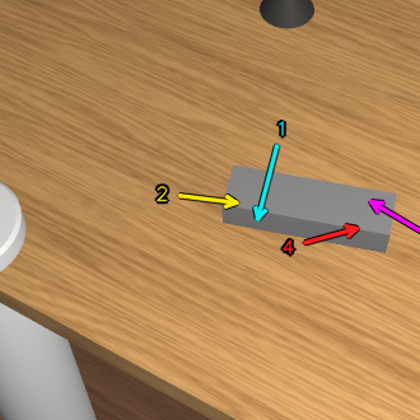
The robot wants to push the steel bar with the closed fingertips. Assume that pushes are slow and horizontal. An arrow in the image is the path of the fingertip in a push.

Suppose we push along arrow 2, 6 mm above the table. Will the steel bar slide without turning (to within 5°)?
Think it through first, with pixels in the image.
The push goes from [179, 195] to [236, 202].
In the image, it goes mostly right.
The center of mass is at [308, 208]. Projected to the push's height, it's at [308, 213].
The push's line passes through the center of mass.
Pushing right, through the center of mass, slides it with almost no turn.
Answer: Yes.
